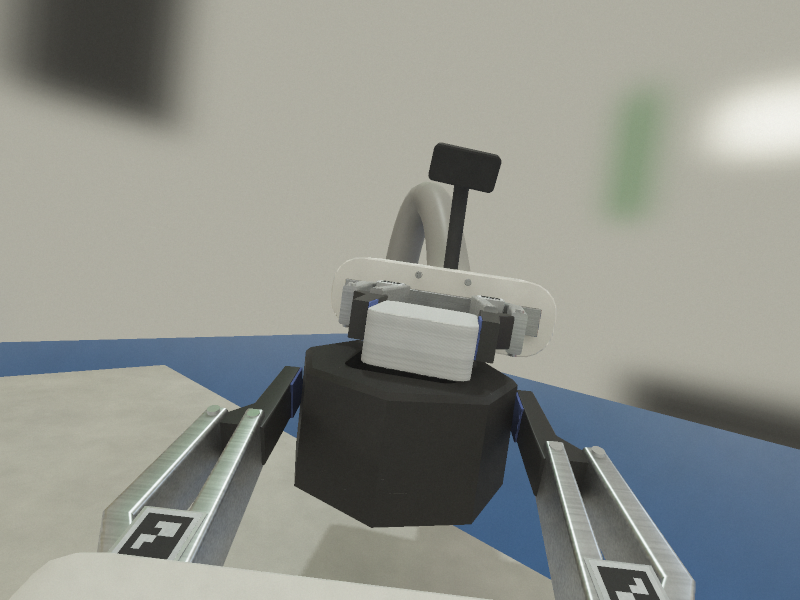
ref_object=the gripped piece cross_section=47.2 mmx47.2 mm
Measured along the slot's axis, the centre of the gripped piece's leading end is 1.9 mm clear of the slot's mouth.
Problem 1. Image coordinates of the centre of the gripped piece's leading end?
(419, 360)

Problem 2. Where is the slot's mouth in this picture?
(406, 362)

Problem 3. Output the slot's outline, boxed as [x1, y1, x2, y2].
[340, 345, 460, 385]

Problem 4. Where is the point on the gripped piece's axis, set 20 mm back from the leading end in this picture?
(425, 318)

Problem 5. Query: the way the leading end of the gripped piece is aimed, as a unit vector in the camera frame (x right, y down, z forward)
[-0.14, 0.98, 0.11]

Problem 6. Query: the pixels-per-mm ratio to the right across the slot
2.1

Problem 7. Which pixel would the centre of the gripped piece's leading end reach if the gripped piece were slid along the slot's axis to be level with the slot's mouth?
(418, 364)

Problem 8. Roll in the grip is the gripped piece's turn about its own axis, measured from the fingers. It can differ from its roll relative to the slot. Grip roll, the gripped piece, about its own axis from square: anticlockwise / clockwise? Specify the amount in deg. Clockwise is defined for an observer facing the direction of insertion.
0.0°

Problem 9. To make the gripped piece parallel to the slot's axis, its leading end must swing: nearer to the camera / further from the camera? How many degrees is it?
nearer, 1.1°

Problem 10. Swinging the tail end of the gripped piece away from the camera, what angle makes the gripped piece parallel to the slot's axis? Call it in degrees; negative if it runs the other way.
1.1

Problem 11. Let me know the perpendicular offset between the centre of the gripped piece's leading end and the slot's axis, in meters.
0.006 m
